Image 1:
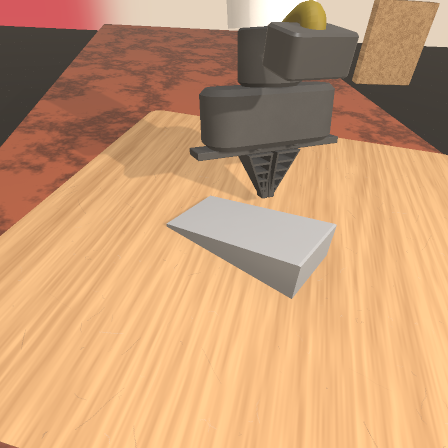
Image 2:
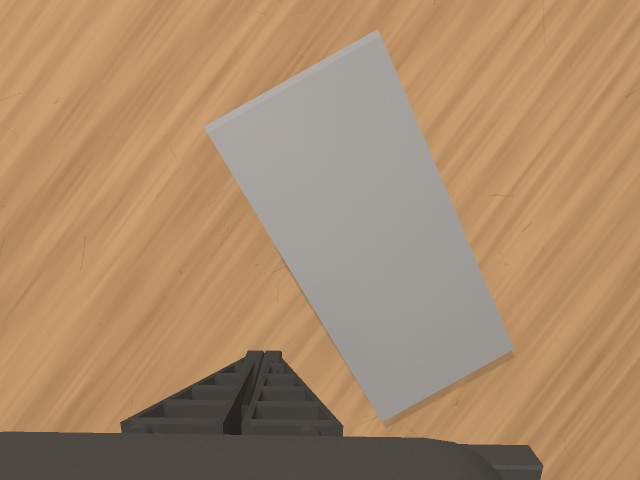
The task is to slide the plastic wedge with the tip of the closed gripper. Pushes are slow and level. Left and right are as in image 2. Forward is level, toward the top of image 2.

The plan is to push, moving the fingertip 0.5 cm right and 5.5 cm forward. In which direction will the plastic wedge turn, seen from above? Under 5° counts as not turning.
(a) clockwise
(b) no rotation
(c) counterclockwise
a

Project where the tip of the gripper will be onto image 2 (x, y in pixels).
[277, 208]

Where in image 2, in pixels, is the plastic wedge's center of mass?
[354, 212]

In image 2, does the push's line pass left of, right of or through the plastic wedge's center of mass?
Left of it

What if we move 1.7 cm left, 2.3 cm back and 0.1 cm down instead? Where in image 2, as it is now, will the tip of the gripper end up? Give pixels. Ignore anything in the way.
[219, 424]
